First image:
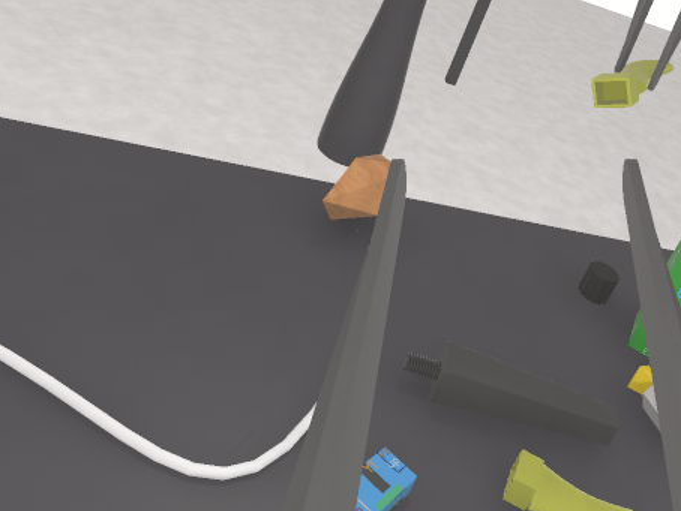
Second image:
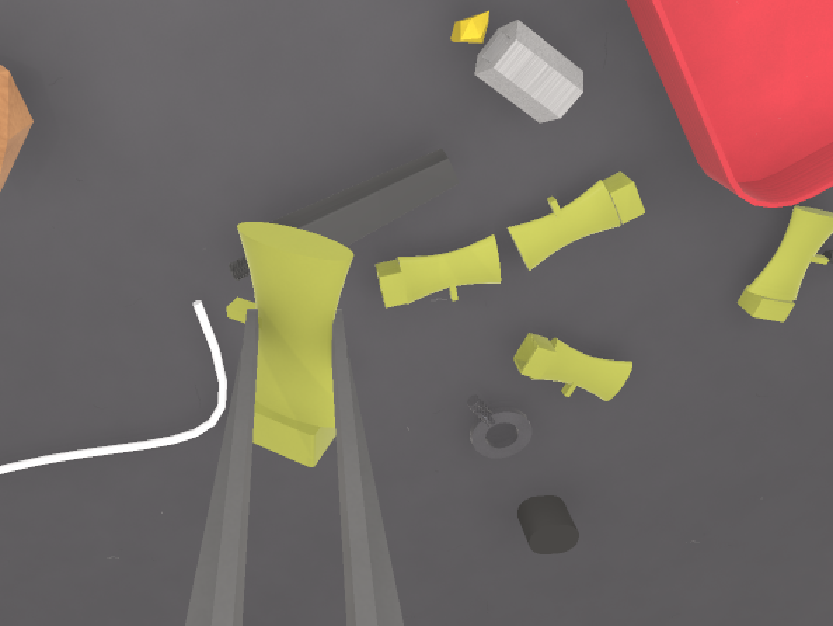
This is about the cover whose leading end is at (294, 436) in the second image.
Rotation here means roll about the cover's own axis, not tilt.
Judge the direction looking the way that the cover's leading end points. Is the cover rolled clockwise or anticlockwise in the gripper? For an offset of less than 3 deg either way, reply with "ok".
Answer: Clockwise
